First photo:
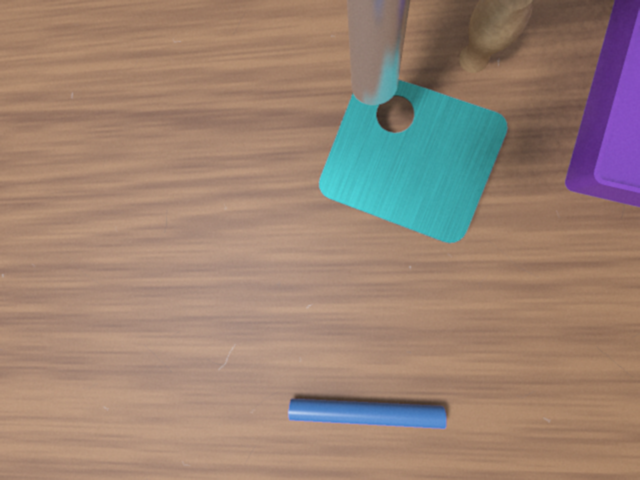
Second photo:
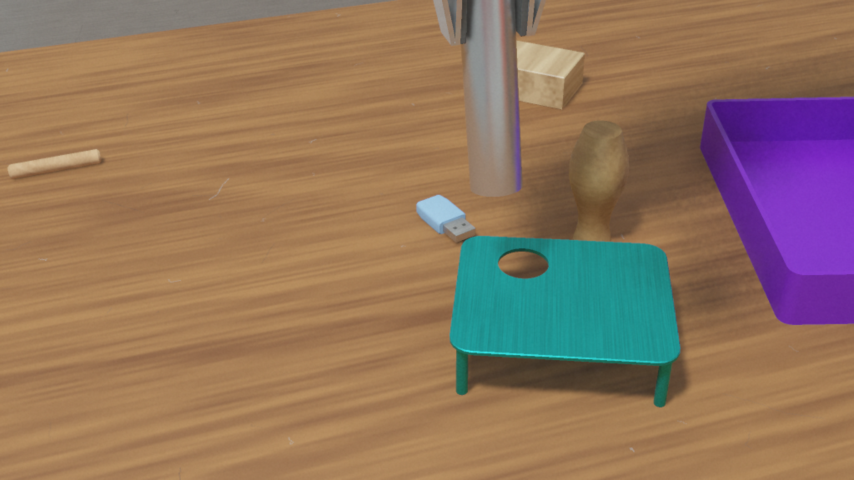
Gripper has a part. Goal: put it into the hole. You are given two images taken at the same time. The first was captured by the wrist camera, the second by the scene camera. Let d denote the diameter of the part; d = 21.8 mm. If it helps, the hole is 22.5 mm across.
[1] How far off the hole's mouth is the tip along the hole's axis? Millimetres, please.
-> 43 mm
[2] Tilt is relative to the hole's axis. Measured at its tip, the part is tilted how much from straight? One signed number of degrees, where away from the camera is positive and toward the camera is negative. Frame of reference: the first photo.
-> -11°
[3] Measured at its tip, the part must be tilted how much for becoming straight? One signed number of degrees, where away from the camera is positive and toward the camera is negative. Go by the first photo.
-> +11°
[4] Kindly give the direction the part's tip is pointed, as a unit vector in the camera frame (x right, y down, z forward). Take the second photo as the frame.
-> [0.08, 0.90, 0.42]
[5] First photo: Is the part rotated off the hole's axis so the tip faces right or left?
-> Right
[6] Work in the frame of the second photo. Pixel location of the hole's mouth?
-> (523, 263)
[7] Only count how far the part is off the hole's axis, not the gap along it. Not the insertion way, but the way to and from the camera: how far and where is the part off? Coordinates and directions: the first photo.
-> 4 mm too close to the camera
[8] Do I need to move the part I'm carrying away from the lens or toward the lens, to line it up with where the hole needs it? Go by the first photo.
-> I need to move it away from the lens.
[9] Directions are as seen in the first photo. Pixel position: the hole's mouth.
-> (395, 113)
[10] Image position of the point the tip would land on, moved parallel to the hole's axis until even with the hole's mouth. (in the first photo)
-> (371, 116)
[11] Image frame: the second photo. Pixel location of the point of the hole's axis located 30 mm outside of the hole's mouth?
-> (526, 206)
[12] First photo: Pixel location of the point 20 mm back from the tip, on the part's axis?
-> (375, 54)
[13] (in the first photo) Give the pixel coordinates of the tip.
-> (374, 84)
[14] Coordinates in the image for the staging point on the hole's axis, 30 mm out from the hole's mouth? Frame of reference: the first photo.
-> (401, 92)
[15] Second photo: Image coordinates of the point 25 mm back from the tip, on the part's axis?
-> (493, 129)
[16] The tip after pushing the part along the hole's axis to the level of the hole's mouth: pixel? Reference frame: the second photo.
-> (493, 269)
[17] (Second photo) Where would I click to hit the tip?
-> (496, 186)
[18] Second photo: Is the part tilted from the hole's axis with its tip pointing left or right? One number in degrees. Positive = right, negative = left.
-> 5
